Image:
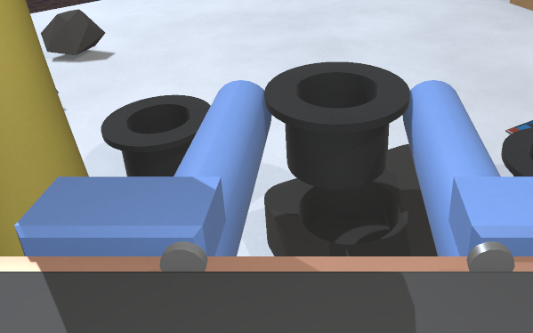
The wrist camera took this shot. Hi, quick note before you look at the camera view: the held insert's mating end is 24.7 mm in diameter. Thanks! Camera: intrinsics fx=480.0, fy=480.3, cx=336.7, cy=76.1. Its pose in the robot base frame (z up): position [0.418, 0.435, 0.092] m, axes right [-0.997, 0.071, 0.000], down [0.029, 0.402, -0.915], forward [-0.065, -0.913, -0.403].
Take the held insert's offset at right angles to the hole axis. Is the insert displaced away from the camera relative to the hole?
Yes
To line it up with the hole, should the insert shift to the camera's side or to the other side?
the camera's side
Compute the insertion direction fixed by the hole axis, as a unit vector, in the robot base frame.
[0.00, 0.00, -1.00]
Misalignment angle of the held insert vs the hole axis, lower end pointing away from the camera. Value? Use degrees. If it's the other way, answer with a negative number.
0
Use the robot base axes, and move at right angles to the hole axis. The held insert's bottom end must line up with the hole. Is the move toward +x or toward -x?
-x
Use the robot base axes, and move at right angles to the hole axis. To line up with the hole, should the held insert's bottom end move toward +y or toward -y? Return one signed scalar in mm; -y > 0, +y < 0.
-4.4
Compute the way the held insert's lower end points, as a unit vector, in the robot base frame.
[0.00, 0.00, -1.00]
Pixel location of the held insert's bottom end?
(337, 158)
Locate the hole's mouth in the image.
(349, 207)
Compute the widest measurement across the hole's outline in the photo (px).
102 px
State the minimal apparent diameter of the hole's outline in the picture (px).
66 px
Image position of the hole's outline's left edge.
(298, 207)
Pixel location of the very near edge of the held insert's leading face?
(336, 189)
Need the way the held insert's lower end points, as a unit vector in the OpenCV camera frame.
[0.00, 0.92, 0.40]
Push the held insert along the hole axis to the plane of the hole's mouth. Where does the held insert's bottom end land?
(337, 197)
